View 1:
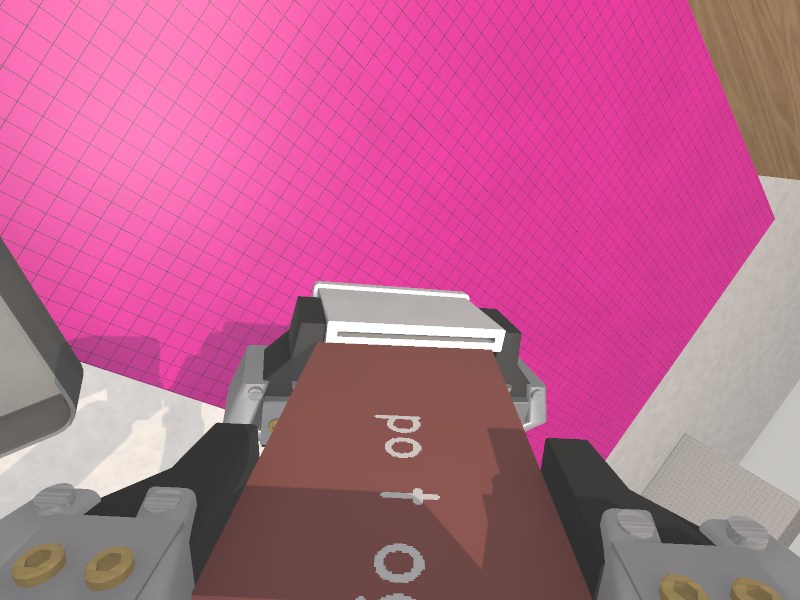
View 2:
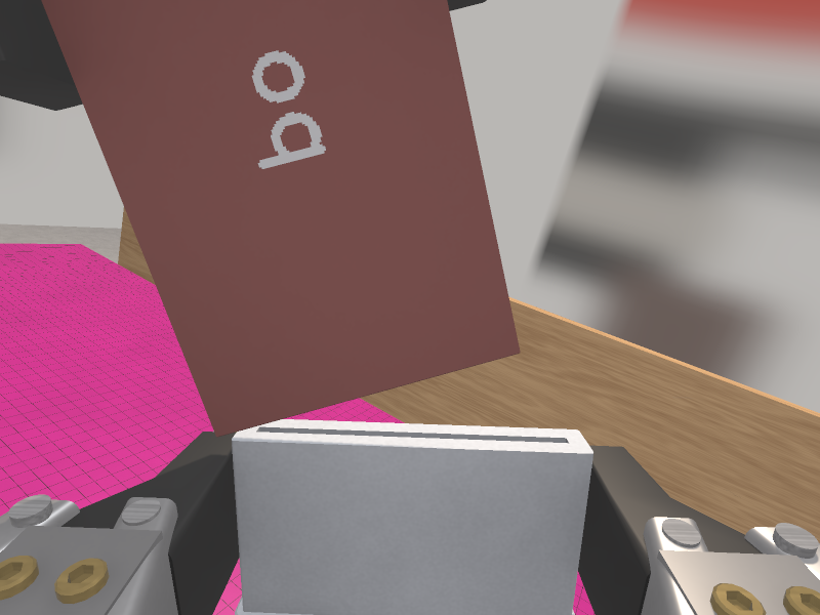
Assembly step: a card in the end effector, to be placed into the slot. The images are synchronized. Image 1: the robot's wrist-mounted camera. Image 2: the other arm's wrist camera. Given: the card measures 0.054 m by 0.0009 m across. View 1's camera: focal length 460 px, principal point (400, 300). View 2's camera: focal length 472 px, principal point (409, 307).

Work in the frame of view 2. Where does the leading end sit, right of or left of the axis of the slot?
left
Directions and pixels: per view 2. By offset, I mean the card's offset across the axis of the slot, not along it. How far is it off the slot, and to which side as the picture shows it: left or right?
7 mm to the left
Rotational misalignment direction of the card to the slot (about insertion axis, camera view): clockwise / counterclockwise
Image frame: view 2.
counterclockwise
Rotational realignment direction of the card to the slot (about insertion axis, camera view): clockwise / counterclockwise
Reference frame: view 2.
clockwise
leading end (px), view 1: (404, 346)
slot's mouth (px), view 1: (420, 337)
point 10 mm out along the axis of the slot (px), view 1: (429, 349)
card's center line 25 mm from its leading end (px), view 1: (402, 385)
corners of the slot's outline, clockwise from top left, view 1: (339, 331), (493, 338), (492, 342), (338, 336)
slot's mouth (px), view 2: (412, 434)
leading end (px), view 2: (370, 394)
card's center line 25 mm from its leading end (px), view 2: (328, 254)
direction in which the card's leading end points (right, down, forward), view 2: [0.25, 0.94, 0.25]
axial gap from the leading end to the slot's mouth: 8 mm
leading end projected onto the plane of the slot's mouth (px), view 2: (369, 434)
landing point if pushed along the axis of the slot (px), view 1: (398, 337)
